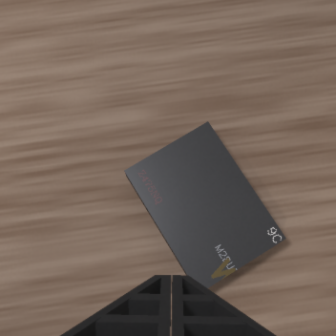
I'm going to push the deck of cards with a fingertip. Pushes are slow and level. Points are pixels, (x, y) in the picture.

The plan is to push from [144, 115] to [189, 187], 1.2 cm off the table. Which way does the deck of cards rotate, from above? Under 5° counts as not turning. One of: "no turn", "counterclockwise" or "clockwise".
no turn

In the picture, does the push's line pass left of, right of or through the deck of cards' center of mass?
Through it

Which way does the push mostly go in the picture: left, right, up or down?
down
